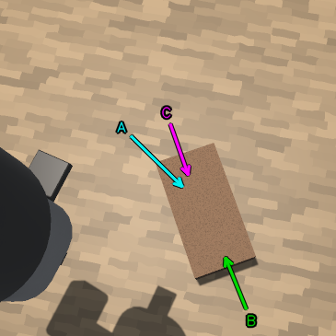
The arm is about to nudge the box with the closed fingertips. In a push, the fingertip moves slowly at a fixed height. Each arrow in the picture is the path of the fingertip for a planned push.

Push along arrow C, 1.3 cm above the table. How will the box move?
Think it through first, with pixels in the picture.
The push goes from (170, 124) to (188, 174).
In the picture, it goes mostly down.
The center of mass is at (205, 211).
The push's line passes through the center of mass.
Pushing down, through the center of mass, slides it with almost no turn.
Answer: It slides along with almost no turn.
